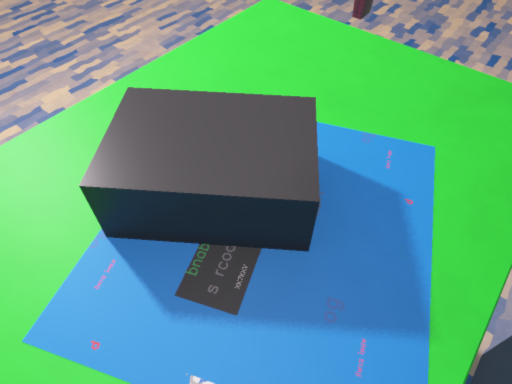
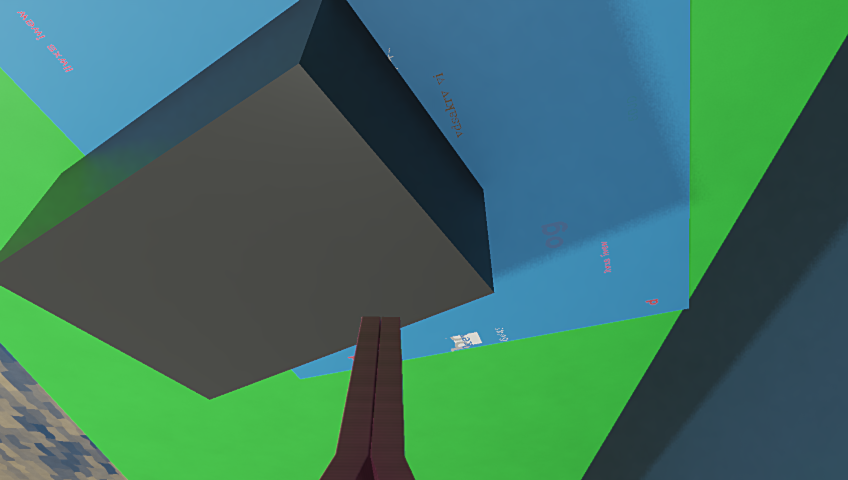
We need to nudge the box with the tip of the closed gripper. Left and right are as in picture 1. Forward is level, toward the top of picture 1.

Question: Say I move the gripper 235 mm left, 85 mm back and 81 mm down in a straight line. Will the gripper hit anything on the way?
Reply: No
